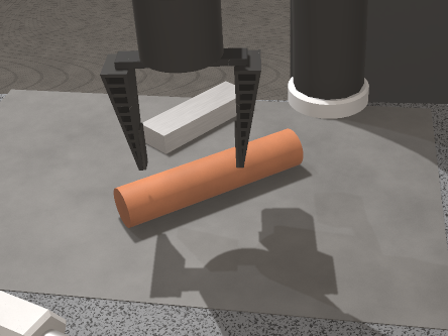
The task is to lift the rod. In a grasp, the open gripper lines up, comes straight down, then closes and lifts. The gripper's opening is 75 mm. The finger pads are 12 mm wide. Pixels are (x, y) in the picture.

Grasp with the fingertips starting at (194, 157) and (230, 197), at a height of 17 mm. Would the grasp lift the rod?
Yes.
